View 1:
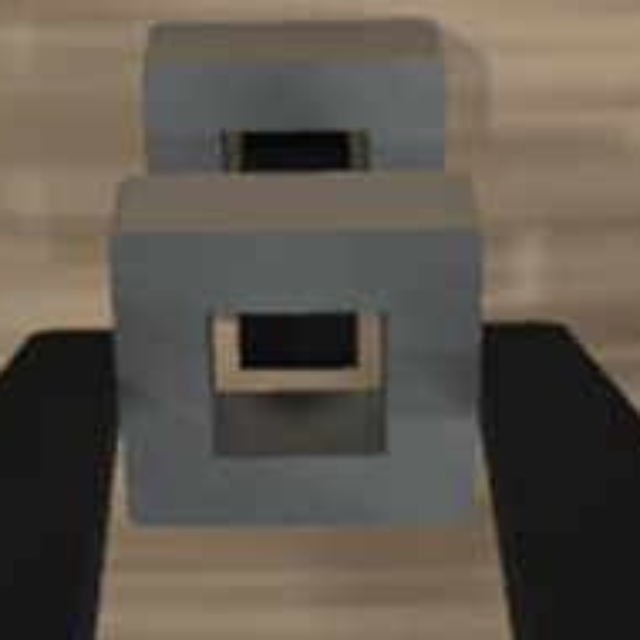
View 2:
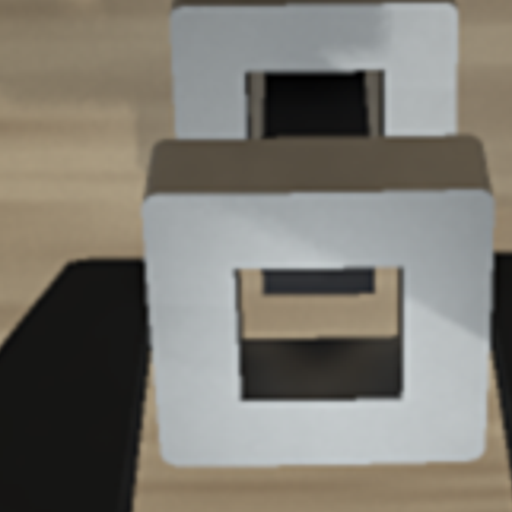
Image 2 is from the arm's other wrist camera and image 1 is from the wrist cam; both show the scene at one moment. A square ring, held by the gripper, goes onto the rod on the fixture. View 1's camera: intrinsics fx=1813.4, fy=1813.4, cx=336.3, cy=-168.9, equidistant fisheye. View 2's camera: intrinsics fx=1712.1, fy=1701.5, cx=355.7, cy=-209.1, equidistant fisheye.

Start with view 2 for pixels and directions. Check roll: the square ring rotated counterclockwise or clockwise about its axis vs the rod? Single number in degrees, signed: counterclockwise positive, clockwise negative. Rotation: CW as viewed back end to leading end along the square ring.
0

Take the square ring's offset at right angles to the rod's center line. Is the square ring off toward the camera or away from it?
away

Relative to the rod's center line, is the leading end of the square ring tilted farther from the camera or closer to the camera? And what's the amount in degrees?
0°

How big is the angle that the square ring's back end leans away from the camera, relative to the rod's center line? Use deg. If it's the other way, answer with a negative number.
0

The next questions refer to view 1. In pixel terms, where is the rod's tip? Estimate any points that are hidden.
[298, 320]

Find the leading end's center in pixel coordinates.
[297, 321]

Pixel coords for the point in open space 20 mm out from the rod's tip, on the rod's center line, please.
[300, 473]

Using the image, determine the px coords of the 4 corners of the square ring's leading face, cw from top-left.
[117, 172], [472, 167], [463, 452], [136, 458]

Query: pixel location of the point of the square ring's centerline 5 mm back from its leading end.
[298, 356]

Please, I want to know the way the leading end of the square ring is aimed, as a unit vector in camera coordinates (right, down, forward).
[-0.03, -0.29, 0.96]

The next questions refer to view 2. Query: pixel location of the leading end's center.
[319, 274]

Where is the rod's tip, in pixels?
[318, 248]

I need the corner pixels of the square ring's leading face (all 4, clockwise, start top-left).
[150, 137], [483, 132], [474, 395], [168, 400]

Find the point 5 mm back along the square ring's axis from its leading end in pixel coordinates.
[319, 308]

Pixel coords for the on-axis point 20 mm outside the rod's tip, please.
[321, 391]

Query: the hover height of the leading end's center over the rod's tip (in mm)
2.1 mm

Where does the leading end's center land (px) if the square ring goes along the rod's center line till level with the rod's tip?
[319, 260]

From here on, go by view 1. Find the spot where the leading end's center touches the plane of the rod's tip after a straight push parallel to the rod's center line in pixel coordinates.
[297, 307]

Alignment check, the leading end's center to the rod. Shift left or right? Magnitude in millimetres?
right, 0.1 mm

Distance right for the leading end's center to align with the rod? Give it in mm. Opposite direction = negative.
0.1
